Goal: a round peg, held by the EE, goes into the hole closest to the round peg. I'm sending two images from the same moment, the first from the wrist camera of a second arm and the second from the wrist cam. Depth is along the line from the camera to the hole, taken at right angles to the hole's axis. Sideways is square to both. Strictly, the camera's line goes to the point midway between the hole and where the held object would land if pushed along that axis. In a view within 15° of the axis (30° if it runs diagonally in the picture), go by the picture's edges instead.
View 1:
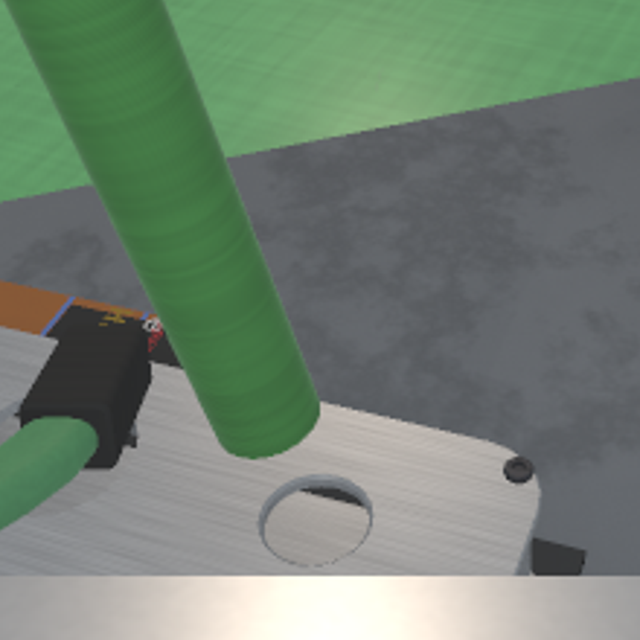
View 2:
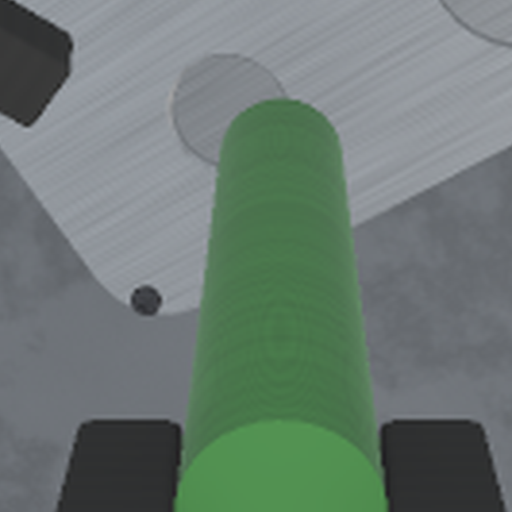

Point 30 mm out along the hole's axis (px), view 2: [193, 197]
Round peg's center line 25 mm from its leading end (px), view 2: [281, 215]
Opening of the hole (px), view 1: [315, 518]
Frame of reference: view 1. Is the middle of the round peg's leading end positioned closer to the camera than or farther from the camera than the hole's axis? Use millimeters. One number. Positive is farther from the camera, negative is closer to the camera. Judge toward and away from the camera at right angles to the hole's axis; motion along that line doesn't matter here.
+9
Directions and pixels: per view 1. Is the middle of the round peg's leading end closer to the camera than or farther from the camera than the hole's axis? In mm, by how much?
9 mm farther
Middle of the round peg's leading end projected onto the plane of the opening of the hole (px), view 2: [294, 117]
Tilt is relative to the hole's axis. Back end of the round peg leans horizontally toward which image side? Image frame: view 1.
Left
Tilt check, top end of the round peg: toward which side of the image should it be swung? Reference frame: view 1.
Right
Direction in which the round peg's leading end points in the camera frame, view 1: [0.21, 0.71, 0.68]
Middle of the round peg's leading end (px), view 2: [281, 159]
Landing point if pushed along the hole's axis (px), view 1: [281, 482]
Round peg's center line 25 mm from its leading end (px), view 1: [216, 299]
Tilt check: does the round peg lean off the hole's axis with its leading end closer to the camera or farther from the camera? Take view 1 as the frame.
Closer
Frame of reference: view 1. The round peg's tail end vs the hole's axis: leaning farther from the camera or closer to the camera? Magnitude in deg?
4 degrees farther
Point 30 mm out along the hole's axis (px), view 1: [293, 391]
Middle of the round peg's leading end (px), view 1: [268, 418]
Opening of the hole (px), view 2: [228, 115]
